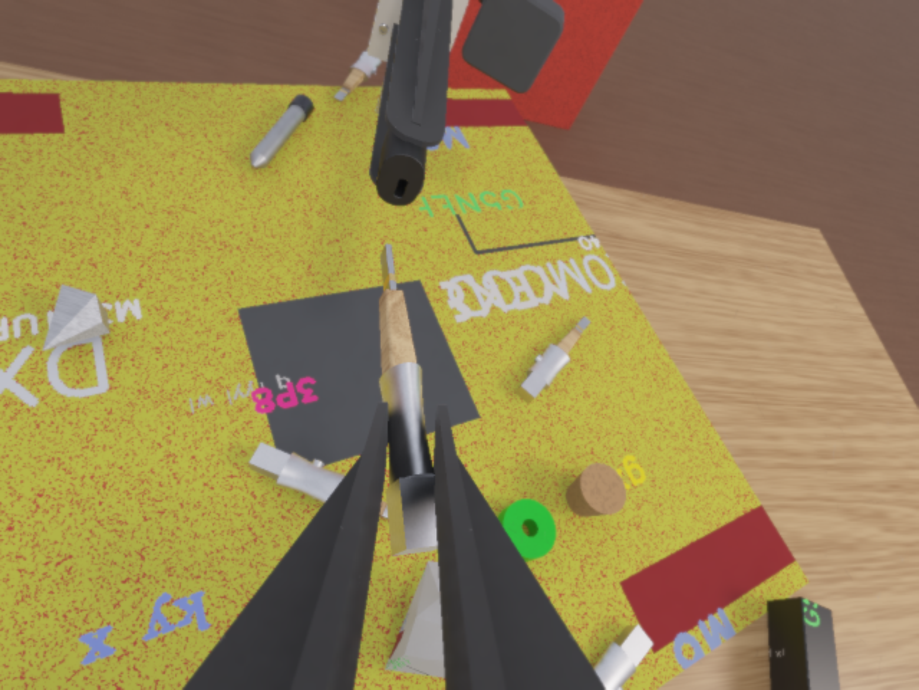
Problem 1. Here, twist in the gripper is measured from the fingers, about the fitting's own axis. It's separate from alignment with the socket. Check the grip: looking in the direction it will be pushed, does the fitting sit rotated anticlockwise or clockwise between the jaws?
It sits rotated clockwise between the jaws.

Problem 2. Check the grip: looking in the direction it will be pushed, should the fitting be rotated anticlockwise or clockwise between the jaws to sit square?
It should be rotated anticlockwise between the jaws.

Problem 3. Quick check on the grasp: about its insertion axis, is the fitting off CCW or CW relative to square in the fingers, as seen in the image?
CW

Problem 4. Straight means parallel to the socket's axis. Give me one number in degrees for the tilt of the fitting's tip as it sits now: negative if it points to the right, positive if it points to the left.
+11°

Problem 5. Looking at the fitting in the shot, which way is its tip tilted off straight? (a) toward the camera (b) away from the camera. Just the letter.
a

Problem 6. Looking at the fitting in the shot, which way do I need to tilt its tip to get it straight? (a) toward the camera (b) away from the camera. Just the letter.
b

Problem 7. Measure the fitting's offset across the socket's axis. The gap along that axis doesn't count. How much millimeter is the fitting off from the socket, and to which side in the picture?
3 mm to the left

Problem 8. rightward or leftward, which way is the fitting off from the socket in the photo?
leftward

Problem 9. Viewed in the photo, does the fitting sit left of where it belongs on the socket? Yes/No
Yes
